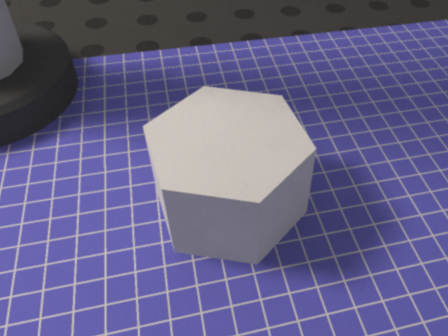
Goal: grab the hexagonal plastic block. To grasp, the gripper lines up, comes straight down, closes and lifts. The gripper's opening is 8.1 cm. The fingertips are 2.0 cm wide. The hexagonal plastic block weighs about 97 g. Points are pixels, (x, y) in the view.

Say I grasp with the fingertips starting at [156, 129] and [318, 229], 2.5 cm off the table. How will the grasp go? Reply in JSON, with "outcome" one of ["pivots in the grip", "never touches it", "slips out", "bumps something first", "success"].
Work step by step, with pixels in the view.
Way in: clear.
The fingers overlap it by 1.3 cm from their tips.
Width at the pads: 5.7 cm
Once gripped, the pads press on it head-on.
Weight: about 97 g
Center of mass: [229, 171], 0.5 cm horizontally from the middle of where it's gripped
The pads can hold that.
Answer: {"outcome": "success"}
